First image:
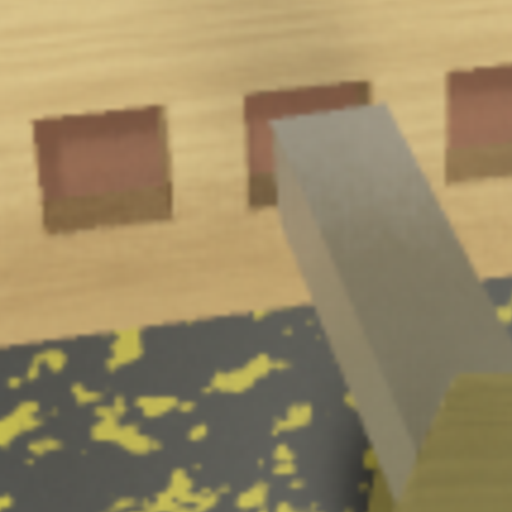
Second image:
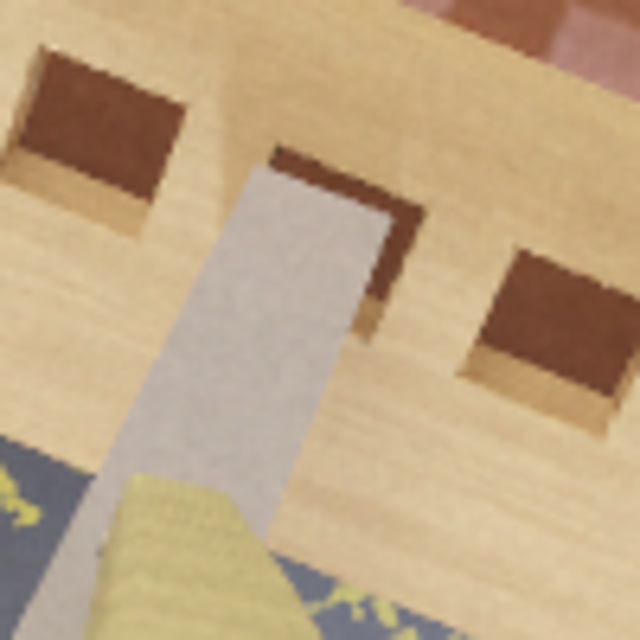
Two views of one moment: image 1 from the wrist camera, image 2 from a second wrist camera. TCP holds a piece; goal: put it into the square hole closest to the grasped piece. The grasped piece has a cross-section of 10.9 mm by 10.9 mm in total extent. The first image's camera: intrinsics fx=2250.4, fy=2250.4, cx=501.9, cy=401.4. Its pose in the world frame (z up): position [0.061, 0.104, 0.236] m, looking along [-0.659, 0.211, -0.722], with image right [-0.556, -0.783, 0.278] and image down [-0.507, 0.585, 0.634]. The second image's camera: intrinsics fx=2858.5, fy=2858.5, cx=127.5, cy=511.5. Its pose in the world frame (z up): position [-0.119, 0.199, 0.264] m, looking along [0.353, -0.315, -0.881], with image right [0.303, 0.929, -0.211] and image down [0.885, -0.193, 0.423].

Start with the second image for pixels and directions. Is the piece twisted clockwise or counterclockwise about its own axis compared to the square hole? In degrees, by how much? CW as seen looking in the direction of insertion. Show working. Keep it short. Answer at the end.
Across its leading end, its midline runs from (241, 225) to (364, 273)
Matched to the square hole, that would run from (241, 223) to (363, 274)
So it's rolled about 2° counterclockwise
Answer: counterclockwise, 2°

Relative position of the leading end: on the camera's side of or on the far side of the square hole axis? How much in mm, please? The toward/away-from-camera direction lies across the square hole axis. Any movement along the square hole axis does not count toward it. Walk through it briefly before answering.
The second image: leading end at (302, 249), square hole at (324, 245)
The first image: leading end at (330, 160), square hole at (310, 146)
Let g be the gap along the axis, d the offset away from the second image's camera, and s the offset to the right in the second image
s ≈ -1.4 mm
In the second image it looks 0.9 mm out along the axis: 0.46 g + 0.89 d + 0.01 s = 0.9
In the first image it looks 2.0 mm out along the axis: 0.51 g - 0.8 d - 0.31 s = 2.0
Solving: g = 2.6 mm, d = -0.3 mm
Answer: camera's side, 0.3 mm

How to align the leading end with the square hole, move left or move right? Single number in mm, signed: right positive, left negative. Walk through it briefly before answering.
Leading end at (302, 249), square hole at (324, 245)
Gap along the axis ≈ 2.5 mm
Pushed straight in, it lands at (308, 234)
Its miss has a component of 18.4 px left
Scale that way ≈ 13.23 px/mm
Offset = 18.4 / 13.23 = 1.4 mm
Answer: 1.4

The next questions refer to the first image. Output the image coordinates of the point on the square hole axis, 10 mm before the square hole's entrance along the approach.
(334, 197)

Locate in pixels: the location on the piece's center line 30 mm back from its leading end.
(410, 329)

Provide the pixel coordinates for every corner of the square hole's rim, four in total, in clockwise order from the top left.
(244, 96), (372, 81), (373, 194), (250, 210)

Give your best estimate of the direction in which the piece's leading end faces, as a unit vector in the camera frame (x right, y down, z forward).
[-0.28, -0.56, 0.78]

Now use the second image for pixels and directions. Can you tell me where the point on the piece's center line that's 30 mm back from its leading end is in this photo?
(215, 442)

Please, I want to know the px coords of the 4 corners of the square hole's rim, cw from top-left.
(277, 147), (427, 210), (369, 341), (224, 279)

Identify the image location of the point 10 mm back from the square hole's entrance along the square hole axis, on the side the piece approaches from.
(298, 304)

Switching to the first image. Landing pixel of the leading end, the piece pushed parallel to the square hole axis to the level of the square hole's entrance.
(325, 147)
